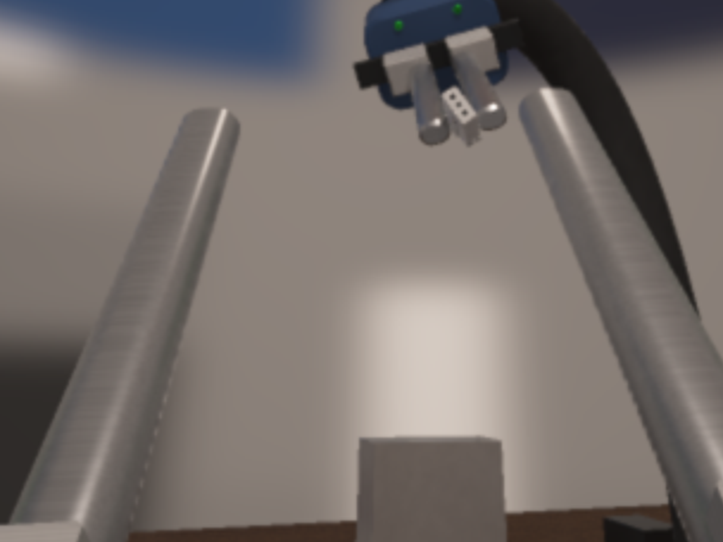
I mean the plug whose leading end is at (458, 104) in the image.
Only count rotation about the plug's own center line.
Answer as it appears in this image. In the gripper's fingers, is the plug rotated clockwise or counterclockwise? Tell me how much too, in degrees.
counterclockwise, 19 degrees
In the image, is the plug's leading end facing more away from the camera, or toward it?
toward
